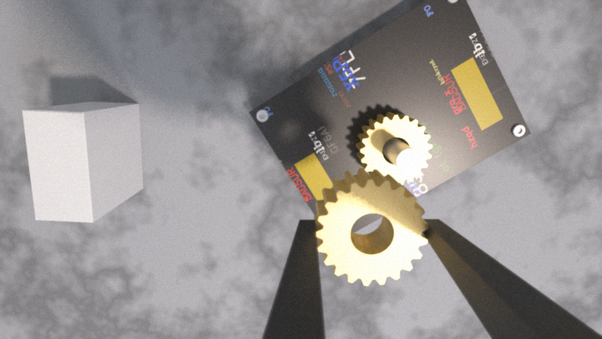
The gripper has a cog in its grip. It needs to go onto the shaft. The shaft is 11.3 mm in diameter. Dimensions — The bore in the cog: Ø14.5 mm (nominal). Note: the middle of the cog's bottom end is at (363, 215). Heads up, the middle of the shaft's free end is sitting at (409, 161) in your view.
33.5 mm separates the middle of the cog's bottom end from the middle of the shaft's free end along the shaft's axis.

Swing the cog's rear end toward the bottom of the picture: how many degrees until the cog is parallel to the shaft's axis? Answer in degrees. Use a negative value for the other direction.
1
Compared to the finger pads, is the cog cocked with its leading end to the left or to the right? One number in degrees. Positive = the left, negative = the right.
1
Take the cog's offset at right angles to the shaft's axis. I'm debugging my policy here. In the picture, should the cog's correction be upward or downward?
Upward
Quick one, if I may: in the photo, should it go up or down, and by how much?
Up, 13.4 mm
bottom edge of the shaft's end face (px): (408, 173)
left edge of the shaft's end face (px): (396, 161)
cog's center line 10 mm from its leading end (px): (367, 225)
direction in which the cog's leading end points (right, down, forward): [-0.01, -0.21, 0.98]
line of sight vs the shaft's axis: 19°
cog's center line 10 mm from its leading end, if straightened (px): (367, 226)
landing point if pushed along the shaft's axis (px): (352, 190)
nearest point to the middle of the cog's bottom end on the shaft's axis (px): (434, 181)
